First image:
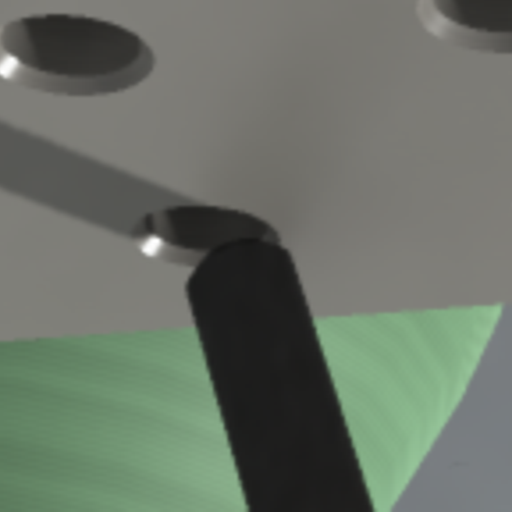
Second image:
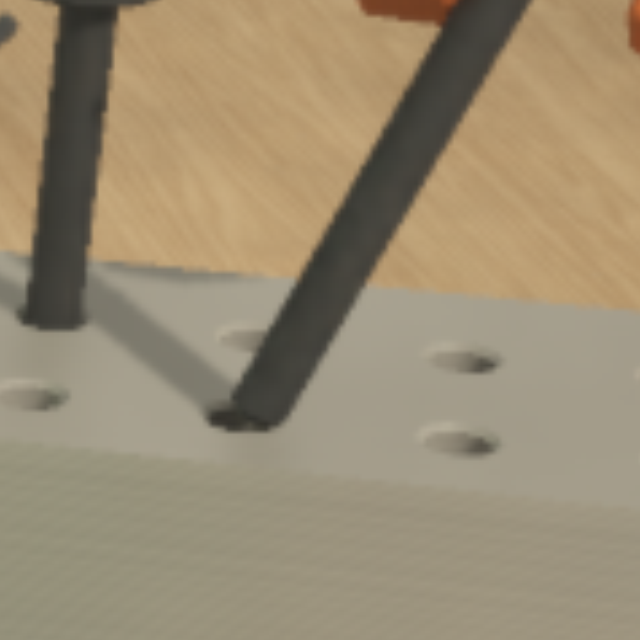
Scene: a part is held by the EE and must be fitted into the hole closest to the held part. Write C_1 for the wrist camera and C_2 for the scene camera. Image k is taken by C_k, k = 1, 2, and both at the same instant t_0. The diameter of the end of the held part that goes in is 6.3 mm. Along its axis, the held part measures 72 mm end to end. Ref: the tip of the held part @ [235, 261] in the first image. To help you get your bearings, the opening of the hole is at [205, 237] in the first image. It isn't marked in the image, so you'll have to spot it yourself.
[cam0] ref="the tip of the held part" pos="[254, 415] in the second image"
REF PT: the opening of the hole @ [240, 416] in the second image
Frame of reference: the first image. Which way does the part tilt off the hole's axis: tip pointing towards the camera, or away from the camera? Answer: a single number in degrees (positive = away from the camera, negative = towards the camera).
9.7
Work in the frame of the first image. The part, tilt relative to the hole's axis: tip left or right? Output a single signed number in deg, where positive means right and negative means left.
-17.7
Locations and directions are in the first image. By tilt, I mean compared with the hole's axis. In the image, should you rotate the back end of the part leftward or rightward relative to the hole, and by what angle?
Leftward, 17.7°
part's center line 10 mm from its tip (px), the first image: [283, 419]
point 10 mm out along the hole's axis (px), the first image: [194, 413]
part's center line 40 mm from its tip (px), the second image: [449, 77]
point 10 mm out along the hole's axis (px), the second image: [253, 329]
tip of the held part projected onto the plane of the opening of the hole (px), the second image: [253, 423]
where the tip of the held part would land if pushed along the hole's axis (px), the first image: [236, 246]
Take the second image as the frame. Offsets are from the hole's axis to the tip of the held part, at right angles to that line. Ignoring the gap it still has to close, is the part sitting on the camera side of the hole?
Yes
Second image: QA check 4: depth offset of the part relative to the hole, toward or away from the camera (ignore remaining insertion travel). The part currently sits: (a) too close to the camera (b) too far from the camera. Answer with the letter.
a
